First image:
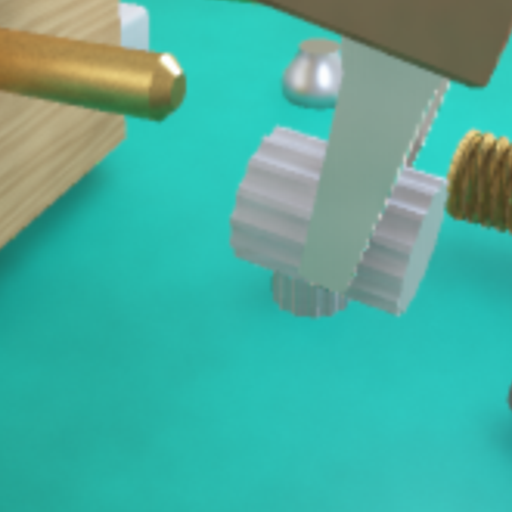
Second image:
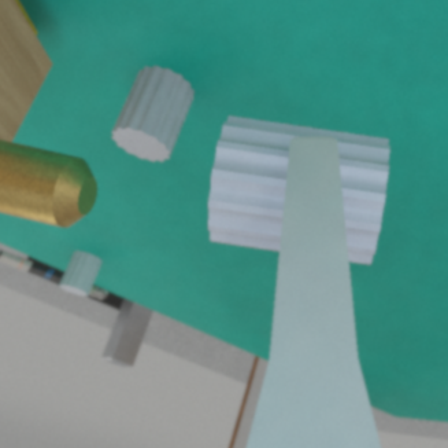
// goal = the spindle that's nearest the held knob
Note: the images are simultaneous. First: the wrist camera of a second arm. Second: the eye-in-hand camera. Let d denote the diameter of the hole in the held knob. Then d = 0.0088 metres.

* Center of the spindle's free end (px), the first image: (178, 90)
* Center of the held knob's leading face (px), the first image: (260, 192)
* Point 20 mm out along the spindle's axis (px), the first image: (334, 116)
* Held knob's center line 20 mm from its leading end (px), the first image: (420, 246)
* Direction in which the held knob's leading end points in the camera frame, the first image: [-0.89, -0.26, 0.38]
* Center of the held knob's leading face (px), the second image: (221, 179)
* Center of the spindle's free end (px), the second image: (87, 196)
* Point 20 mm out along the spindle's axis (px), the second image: (249, 233)
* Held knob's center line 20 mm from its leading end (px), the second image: (375, 201)
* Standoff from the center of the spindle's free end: 13.1 mm
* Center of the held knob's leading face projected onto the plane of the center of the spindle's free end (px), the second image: (127, 158)
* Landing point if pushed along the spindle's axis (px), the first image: (161, 171)

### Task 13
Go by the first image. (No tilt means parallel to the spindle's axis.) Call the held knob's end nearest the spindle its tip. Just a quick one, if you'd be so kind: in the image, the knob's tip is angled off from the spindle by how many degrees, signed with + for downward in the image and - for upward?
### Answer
-8°

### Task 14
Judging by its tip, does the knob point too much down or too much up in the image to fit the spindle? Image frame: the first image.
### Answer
up

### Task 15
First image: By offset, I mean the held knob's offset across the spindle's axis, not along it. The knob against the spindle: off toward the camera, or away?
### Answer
toward the camera

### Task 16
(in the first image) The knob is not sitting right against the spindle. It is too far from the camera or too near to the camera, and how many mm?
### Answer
Too near to the camera, by 0.7 mm.
